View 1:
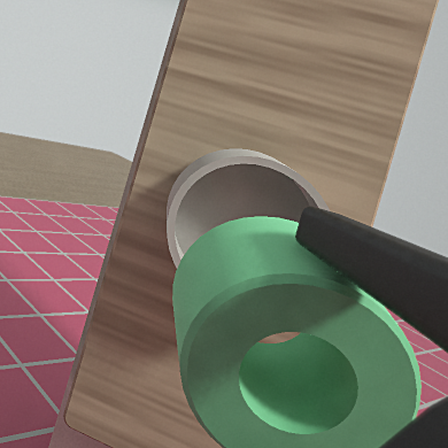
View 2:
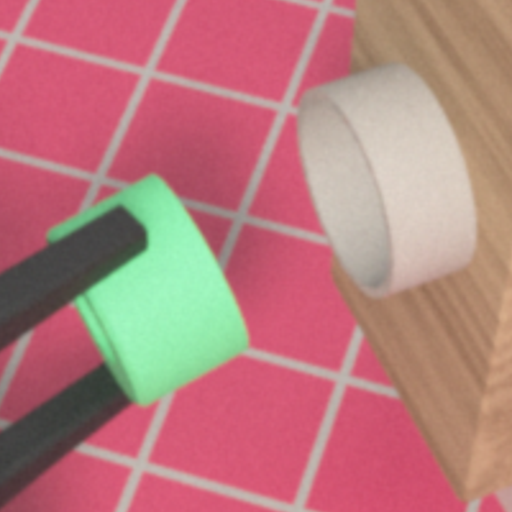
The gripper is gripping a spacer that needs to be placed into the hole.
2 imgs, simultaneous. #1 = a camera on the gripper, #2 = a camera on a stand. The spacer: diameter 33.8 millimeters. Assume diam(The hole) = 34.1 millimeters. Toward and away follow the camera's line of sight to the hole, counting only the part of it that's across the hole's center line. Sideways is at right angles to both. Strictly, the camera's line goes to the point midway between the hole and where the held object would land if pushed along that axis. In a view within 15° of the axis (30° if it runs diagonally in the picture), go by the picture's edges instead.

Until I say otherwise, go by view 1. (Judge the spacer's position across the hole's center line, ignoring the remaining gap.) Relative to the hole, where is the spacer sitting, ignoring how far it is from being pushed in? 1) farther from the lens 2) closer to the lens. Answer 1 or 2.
1

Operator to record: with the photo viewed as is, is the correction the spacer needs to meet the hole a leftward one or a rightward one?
Rightward

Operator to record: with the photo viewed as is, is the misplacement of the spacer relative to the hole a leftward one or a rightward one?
Leftward

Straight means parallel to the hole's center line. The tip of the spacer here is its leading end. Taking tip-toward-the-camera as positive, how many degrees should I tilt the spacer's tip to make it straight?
-10.7 degrees

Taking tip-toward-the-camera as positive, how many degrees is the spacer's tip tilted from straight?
10.7 degrees
